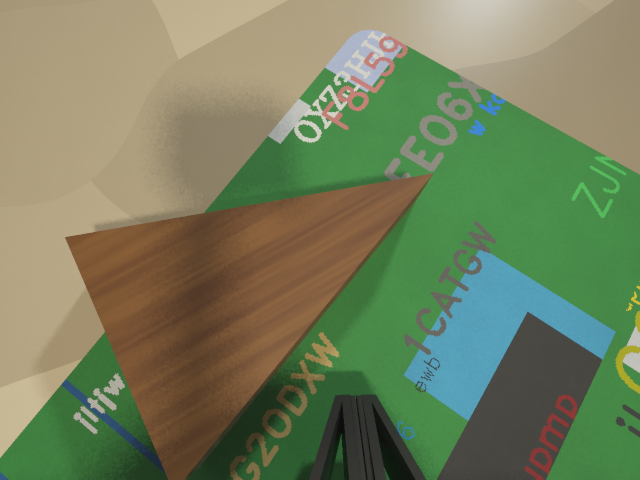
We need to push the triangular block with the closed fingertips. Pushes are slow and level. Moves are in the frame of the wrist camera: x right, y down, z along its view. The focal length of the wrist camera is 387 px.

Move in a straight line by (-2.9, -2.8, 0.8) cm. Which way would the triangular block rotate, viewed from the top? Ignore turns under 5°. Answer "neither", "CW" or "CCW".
neither
